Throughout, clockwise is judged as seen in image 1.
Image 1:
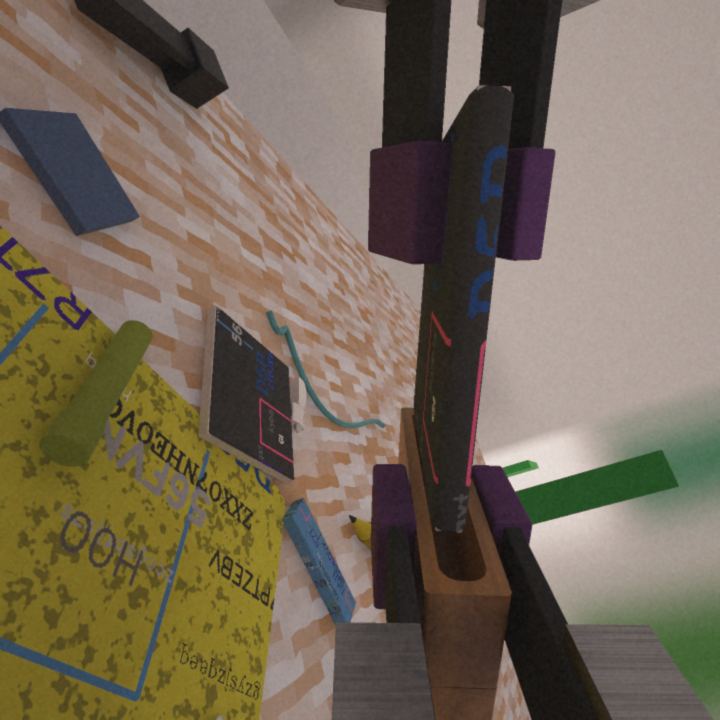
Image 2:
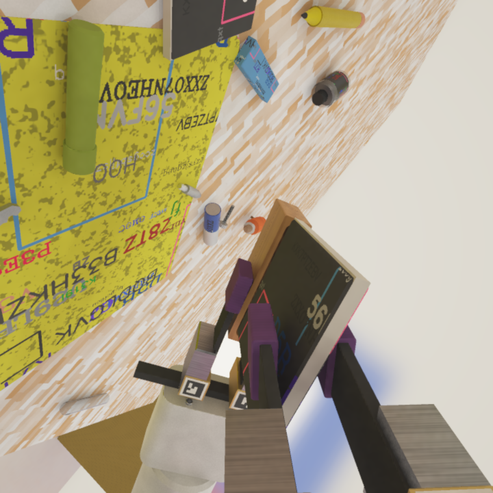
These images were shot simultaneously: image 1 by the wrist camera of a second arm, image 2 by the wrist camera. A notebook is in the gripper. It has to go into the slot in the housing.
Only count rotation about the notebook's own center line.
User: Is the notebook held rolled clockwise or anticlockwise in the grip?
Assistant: Clockwise
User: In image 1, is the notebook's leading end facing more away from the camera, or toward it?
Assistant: Away
